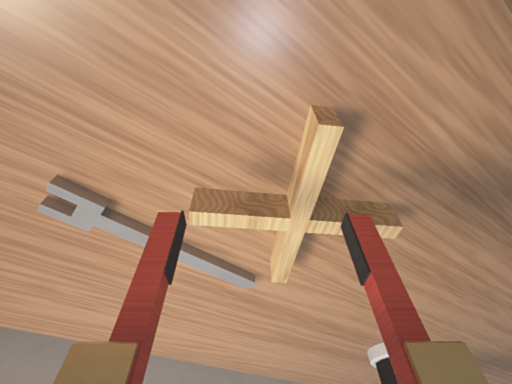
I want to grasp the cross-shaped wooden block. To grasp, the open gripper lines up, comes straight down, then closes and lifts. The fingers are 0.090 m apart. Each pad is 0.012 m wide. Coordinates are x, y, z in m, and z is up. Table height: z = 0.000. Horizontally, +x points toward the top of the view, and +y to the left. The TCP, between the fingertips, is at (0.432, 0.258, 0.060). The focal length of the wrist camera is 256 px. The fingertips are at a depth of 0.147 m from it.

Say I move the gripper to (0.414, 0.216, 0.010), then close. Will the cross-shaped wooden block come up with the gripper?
Yes
